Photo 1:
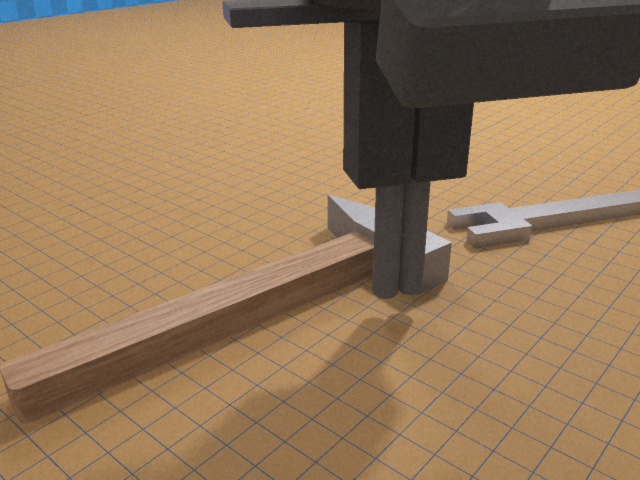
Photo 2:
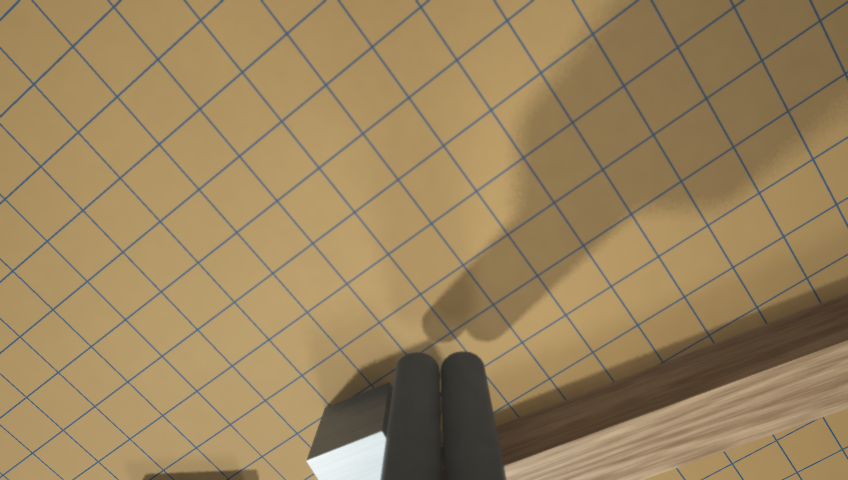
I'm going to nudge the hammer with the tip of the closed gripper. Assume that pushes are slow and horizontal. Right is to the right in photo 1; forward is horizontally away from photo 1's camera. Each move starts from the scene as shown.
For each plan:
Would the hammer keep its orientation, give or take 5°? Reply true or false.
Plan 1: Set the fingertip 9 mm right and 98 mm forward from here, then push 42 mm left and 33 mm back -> false
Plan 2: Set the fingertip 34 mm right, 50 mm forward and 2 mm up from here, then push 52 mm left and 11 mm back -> true
